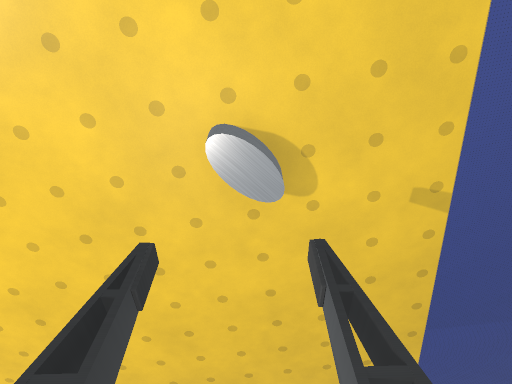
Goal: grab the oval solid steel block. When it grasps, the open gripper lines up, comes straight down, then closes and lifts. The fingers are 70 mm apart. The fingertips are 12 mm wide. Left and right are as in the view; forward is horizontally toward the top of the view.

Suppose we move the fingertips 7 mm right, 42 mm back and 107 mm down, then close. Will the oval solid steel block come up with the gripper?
No

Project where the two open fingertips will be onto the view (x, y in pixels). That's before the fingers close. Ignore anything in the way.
[207, 200] and [291, 199]
